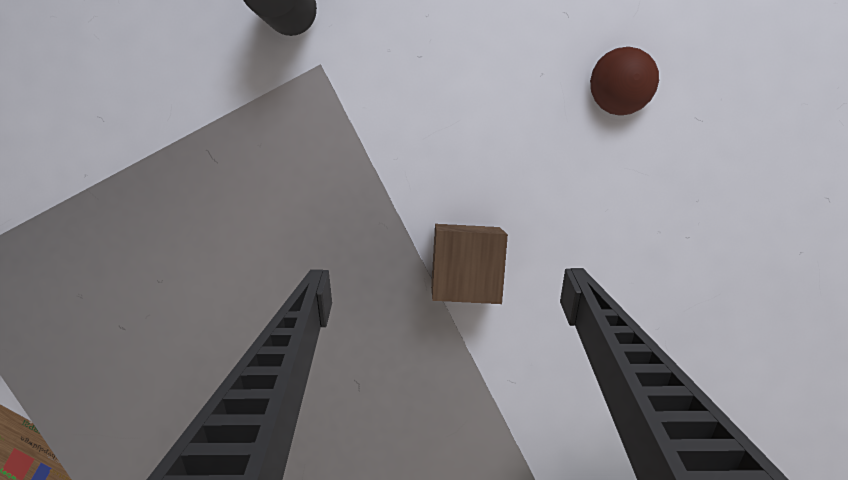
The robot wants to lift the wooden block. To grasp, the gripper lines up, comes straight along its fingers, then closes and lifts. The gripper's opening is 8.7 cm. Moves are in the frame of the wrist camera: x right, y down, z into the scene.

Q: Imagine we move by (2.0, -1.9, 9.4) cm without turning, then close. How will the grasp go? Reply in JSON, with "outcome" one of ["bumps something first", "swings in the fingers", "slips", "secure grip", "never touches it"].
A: {"outcome": "secure grip"}

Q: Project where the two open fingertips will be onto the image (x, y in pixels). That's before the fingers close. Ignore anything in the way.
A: (396, 236) and (551, 235)

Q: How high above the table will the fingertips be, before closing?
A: 1.0 cm
